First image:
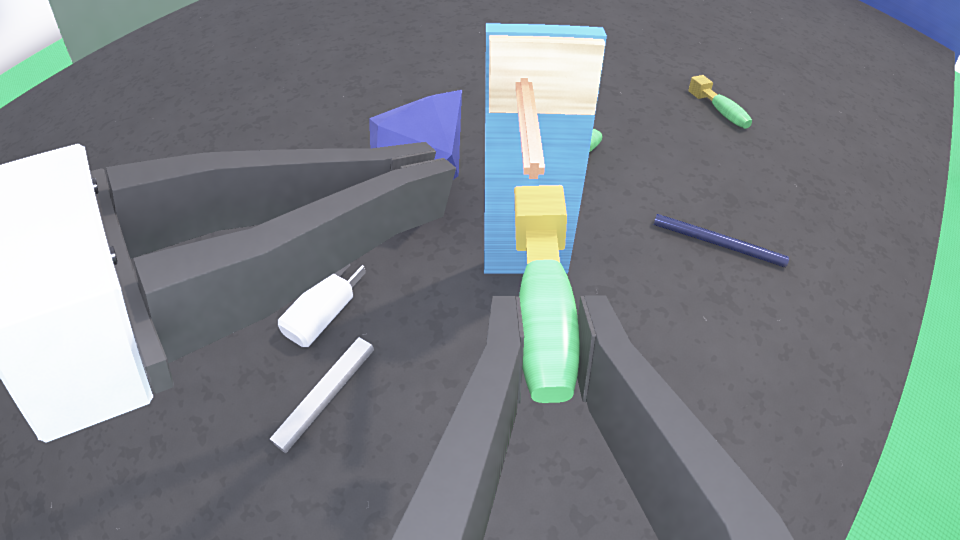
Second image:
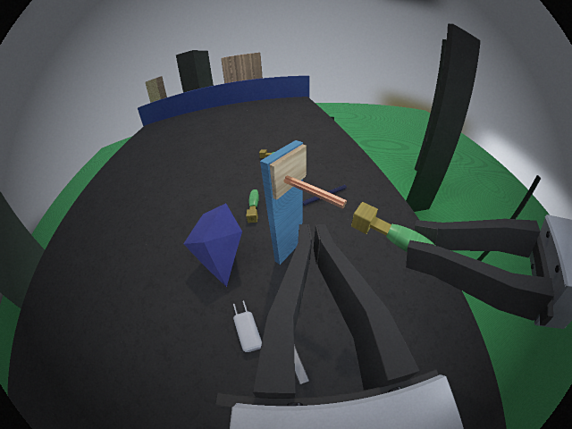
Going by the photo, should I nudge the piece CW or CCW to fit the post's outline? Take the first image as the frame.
Nudge it 4° CW.
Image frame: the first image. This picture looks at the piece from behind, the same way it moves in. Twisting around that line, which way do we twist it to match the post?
Clockwise.
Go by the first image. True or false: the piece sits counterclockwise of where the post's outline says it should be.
True.
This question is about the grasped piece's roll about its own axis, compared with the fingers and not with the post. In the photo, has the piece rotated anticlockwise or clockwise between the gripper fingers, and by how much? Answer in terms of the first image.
It has rotated 4° anticlockwise between the fingers.
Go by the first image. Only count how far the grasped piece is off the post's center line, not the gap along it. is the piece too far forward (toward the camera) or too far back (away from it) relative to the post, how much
too far back, 5 mm
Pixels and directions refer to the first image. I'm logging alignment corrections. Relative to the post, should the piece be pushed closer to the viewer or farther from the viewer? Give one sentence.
It should be pushed closer to the viewer.
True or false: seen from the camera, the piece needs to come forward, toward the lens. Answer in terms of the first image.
True
